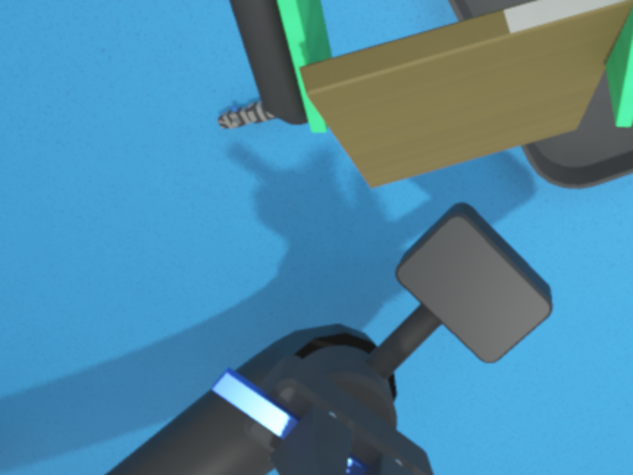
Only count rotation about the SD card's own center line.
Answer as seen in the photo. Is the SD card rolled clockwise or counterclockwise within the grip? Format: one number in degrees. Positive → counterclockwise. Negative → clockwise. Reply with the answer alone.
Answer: 15
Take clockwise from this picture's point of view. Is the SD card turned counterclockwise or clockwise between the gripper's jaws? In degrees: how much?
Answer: Counterclockwise, 15°
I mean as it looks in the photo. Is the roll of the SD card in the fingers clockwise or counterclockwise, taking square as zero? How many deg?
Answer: Counterclockwise, 15°
